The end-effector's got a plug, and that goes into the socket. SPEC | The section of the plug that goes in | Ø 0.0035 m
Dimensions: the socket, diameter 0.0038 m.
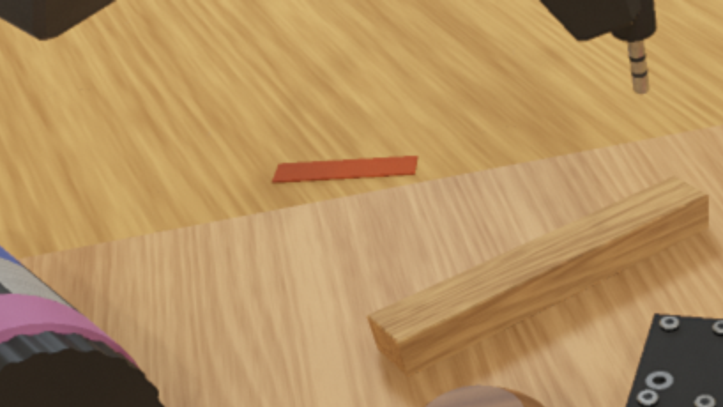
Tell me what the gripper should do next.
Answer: Swing the plug's back end 3° to the right and 10° away from the viewer, pivoting on its bottom. Move the plug 0.5 mm to the left and 1.9 mm toward the viewer. Then guide it straight in.
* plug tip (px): [641, 91]
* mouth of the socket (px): [659, 380]
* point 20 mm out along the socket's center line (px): [655, 319]

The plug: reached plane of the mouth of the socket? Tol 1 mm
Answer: no
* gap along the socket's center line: 77.3 mm
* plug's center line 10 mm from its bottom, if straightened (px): [638, 42]
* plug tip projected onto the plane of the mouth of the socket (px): [661, 375]
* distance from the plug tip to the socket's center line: 2.0 mm
